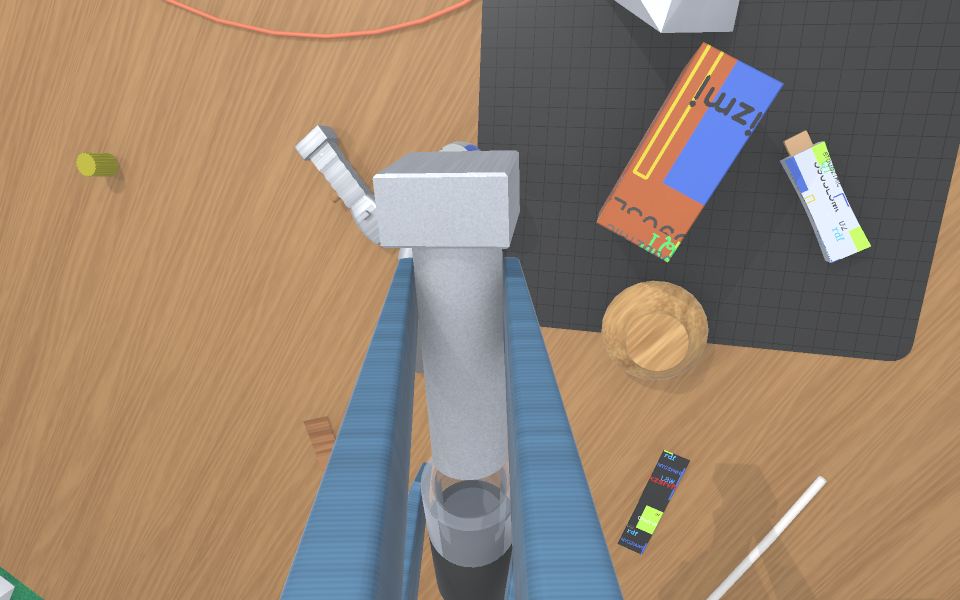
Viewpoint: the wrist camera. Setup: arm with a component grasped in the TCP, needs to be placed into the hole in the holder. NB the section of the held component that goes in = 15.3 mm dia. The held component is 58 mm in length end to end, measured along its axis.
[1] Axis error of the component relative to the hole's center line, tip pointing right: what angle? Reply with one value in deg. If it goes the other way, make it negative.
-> 1

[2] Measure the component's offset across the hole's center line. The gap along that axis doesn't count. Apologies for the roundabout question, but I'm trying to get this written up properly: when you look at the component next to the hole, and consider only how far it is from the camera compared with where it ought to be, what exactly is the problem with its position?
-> It's too far from the camera

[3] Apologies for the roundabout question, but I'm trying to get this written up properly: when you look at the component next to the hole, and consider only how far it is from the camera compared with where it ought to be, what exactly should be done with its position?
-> Move it closer to the camera

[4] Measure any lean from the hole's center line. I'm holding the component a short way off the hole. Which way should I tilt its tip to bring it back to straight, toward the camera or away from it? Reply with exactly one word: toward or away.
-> away

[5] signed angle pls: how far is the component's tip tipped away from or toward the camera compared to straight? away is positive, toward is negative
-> -20°
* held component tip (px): [470, 453]
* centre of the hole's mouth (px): [470, 480]
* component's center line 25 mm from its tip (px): [463, 344]
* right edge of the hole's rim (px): [506, 478]
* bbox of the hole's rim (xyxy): [434, 447, 507, 516]
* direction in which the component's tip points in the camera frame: [0.04, 0.91, 0.40]
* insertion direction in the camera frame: [0.00, 0.72, 0.69]
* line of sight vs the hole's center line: 28°
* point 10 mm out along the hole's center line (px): [469, 455]
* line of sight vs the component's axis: 50°
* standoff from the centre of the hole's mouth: 9.4 mm
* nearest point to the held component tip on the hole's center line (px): [469, 457]
